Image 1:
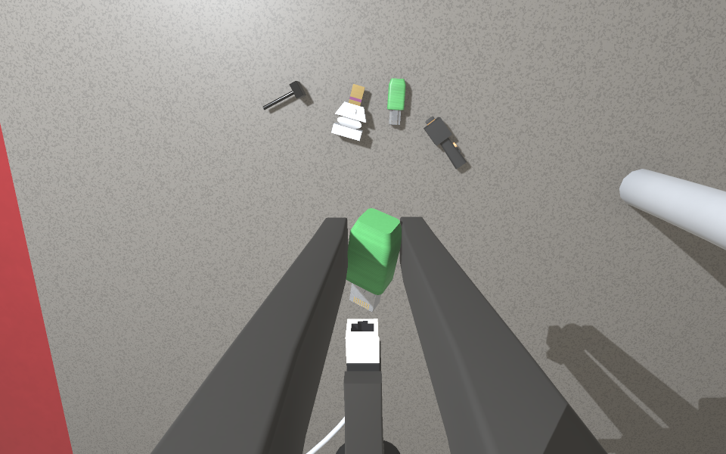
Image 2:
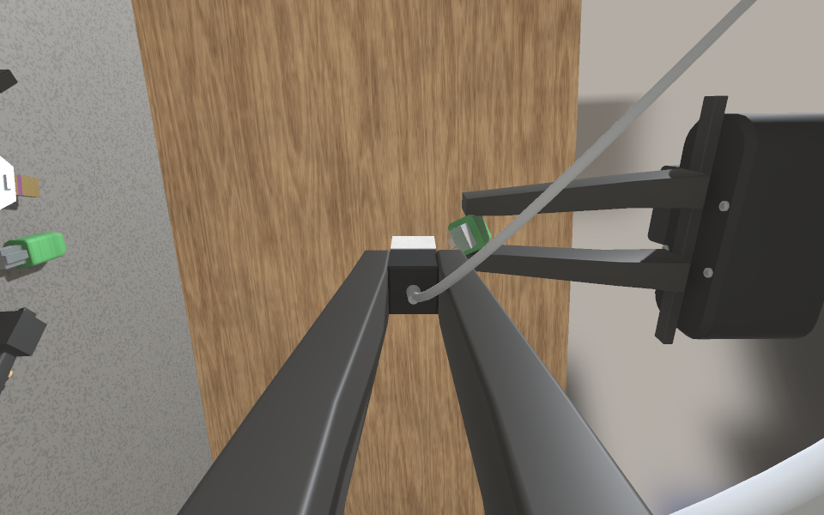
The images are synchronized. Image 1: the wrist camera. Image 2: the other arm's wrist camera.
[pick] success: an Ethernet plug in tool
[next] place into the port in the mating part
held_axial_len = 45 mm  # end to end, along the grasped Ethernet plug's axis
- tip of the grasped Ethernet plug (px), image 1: (364, 301)
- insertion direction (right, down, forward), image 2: [0.00, 0.33, -0.94]

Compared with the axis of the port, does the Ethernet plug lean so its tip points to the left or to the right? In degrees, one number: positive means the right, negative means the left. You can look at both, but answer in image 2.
-17

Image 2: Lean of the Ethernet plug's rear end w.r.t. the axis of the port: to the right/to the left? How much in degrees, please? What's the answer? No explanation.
right, 17 degrees

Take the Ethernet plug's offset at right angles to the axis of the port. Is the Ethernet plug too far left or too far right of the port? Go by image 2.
right
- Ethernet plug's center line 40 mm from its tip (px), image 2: (475, 230)
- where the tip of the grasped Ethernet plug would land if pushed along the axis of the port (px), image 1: (365, 354)

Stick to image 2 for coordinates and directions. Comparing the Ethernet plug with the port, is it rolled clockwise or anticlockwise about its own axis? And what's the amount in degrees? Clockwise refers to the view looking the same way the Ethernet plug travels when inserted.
clockwise, 27 degrees
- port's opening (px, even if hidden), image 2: (413, 256)
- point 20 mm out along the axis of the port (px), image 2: (413, 241)
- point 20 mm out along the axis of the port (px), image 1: (361, 293)
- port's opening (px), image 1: (362, 327)
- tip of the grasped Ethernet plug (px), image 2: (459, 240)

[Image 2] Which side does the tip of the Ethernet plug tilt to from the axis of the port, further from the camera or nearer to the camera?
nearer

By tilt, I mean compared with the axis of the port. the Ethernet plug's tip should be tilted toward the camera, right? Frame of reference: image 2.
no
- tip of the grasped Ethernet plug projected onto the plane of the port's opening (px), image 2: (466, 260)

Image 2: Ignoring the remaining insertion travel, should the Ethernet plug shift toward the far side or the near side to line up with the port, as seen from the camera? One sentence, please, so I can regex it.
It should shift toward the near side.

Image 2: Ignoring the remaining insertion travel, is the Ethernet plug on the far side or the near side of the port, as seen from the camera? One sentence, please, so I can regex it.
It is on the far side.
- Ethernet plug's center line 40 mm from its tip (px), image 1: (377, 231)

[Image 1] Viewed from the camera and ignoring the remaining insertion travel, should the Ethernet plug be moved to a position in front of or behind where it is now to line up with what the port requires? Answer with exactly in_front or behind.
behind

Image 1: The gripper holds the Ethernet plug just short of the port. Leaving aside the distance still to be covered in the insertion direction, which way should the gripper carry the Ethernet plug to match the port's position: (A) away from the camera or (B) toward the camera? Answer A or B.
A

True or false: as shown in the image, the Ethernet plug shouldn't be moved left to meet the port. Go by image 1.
False

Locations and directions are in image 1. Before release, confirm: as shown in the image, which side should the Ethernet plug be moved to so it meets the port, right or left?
Left
